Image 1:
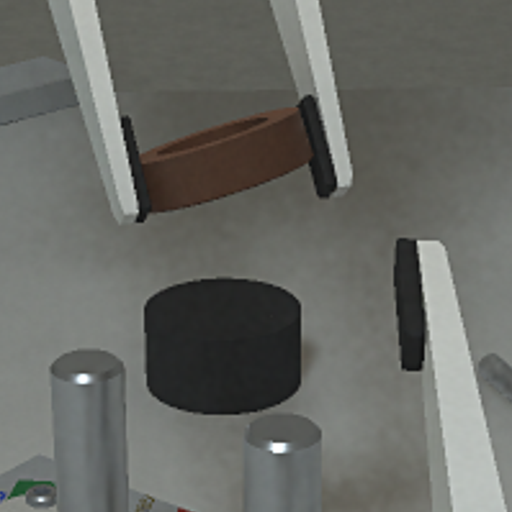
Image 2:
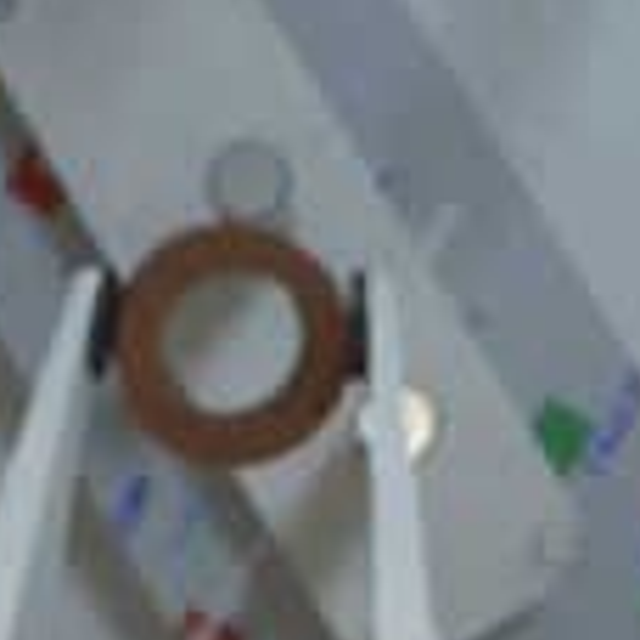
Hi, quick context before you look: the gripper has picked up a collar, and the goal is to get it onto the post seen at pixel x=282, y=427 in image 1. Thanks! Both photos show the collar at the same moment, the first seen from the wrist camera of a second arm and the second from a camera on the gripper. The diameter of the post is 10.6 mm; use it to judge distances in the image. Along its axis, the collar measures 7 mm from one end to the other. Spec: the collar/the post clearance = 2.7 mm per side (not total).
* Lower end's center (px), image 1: (228, 184)
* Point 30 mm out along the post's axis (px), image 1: (282, 218)
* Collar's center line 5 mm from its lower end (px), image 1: (217, 149)
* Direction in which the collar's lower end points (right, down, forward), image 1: [0.30, 0.93, 0.19]
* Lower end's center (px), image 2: (226, 337)
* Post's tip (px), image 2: (248, 179)
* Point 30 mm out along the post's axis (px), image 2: (234, 123)
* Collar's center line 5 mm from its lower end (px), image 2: (233, 346)
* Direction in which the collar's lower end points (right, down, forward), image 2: [-0.23, -0.20, 0.95]
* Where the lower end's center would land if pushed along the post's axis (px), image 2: (240, 360)
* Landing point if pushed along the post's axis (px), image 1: (230, 361)
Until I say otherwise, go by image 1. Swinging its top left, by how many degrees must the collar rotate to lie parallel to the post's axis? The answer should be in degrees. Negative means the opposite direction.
-17
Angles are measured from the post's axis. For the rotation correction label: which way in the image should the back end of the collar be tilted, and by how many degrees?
Right, 17°
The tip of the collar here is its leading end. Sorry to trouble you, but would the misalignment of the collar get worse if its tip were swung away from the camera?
No
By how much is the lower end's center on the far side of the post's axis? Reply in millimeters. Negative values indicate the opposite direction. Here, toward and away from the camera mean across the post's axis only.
21.2
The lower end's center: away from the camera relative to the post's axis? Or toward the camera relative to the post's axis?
Away
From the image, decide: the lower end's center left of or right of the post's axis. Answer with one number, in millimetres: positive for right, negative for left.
-7.1
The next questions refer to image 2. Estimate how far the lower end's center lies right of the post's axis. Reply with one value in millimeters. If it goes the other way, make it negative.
-0.8
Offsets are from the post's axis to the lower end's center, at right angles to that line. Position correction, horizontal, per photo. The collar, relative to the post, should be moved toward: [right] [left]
Right
